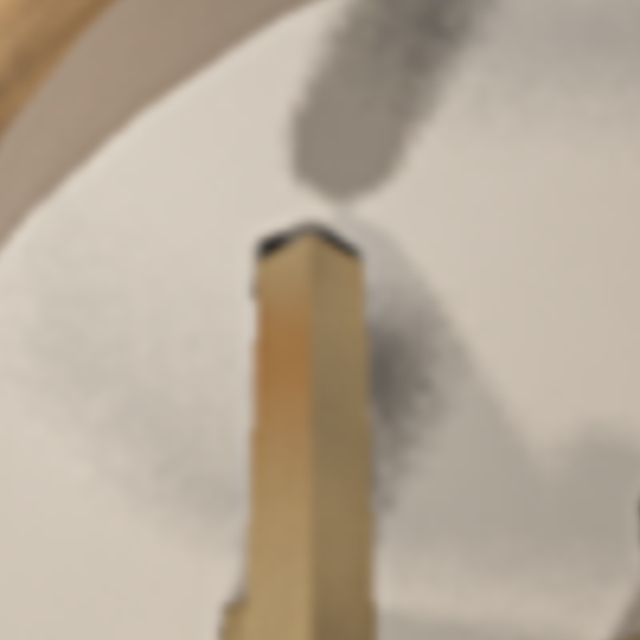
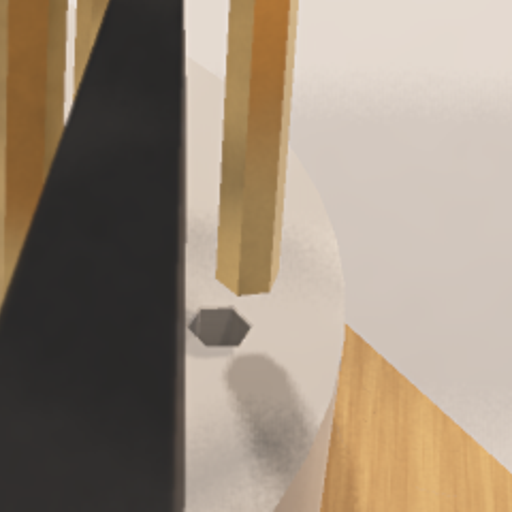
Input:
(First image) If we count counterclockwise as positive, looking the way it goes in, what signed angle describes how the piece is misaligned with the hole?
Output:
5.6°

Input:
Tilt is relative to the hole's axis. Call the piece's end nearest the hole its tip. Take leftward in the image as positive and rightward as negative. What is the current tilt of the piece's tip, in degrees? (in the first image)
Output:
2.4°

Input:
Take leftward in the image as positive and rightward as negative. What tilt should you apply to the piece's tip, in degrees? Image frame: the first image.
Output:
-2.4°

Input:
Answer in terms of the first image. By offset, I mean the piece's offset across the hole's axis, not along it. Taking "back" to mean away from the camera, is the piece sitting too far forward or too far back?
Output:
too far forward
